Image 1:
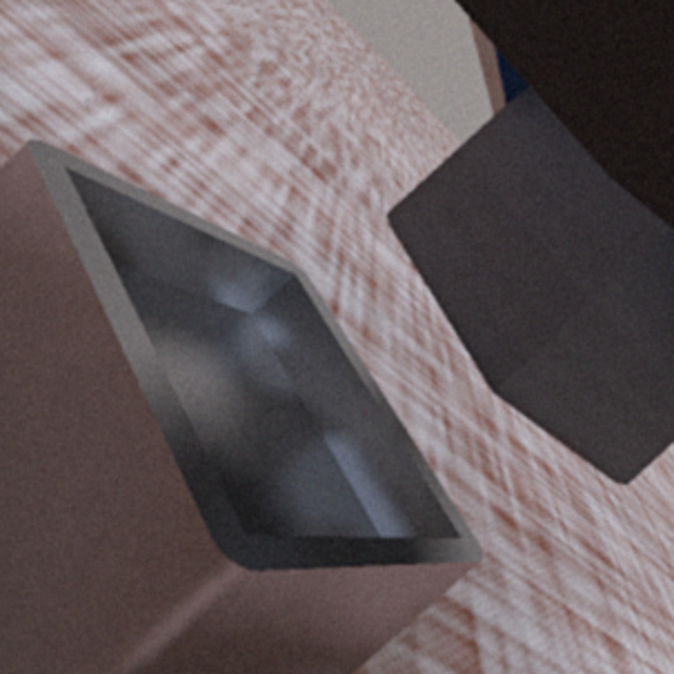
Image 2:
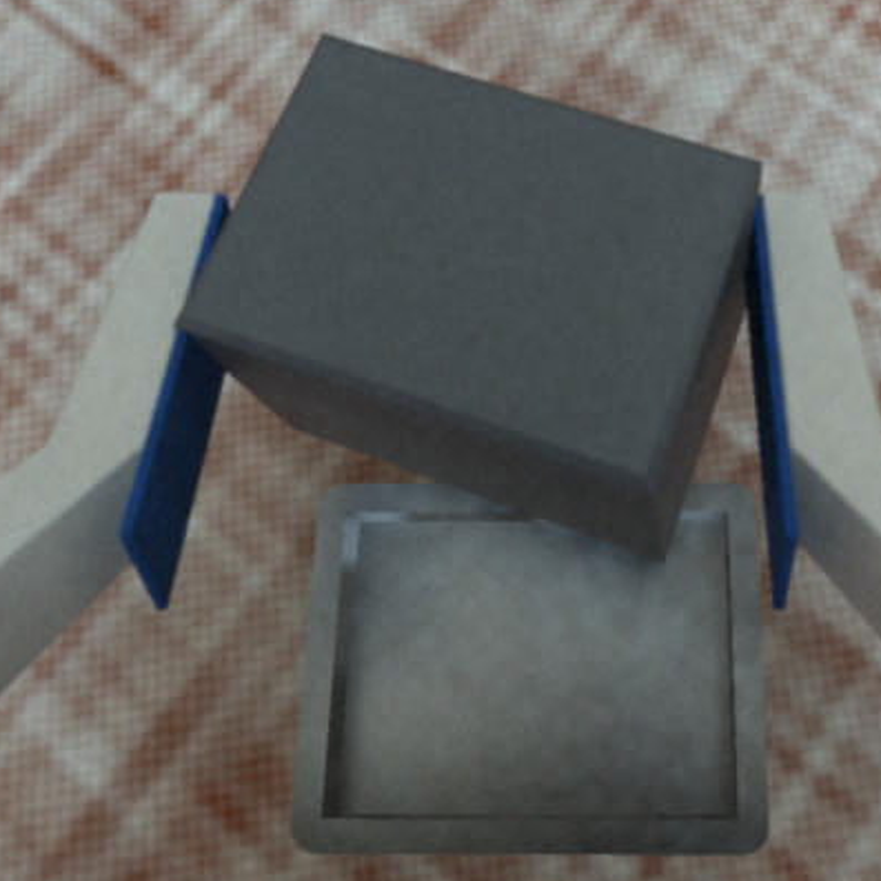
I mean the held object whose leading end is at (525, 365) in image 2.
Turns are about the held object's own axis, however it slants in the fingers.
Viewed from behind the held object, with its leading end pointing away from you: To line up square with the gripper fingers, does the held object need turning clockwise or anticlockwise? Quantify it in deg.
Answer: 20 degrees anticlockwise
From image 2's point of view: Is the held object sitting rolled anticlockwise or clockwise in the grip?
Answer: Clockwise
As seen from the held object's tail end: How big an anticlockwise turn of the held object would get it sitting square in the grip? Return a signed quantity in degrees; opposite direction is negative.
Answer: 20
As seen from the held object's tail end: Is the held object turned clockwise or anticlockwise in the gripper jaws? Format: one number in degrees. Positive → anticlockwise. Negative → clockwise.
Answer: -20
